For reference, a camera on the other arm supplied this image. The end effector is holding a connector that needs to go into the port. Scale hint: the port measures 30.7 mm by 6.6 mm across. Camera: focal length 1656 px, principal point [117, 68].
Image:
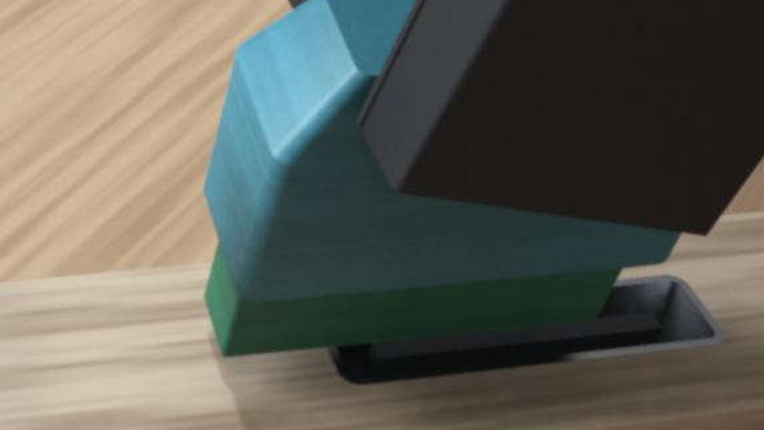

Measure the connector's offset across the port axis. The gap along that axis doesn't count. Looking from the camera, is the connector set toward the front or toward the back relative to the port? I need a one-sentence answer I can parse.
It is set toward the front.
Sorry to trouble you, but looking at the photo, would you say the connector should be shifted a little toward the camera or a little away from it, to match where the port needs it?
away
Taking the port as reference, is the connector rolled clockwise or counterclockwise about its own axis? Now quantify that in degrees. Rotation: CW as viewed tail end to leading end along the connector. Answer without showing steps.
0°
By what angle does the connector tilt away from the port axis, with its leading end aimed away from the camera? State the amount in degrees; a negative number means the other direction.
8
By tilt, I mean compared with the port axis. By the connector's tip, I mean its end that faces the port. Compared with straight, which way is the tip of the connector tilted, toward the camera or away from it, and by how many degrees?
Away from the camera, 8°
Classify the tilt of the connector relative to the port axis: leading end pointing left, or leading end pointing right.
Left
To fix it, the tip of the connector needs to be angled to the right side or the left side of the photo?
It needs to be angled to the right side.
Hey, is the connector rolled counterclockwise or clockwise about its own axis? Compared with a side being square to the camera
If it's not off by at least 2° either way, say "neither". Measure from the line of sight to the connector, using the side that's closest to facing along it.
Counterclockwise
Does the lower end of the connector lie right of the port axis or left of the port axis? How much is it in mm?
Left, 8.9 mm
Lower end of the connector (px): [401, 308]
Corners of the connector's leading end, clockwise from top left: [201, 294], [567, 261], [597, 321], [221, 359]
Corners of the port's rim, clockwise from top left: [321, 317], [676, 280], [718, 337], [350, 379]
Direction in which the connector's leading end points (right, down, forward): [-0.12, 0.71, 0.69]
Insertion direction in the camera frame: [-0.09, 0.82, 0.57]
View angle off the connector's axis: 41°
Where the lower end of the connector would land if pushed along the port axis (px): [395, 335]
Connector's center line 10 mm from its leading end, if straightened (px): [427, 206]
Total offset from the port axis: 10.3 mm
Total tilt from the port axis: 10°
